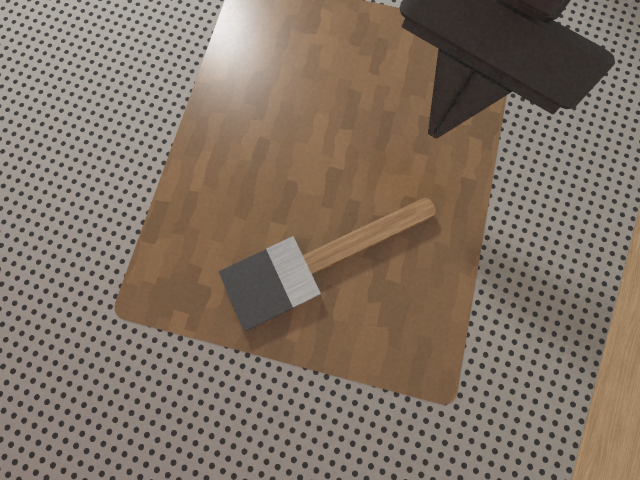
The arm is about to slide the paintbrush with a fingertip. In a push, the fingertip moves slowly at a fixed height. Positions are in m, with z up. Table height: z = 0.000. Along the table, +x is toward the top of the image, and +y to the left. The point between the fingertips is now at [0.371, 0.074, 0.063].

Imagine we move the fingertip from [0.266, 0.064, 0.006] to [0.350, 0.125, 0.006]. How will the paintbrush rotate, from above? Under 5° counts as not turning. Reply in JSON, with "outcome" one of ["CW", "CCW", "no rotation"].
{"outcome": "CCW"}
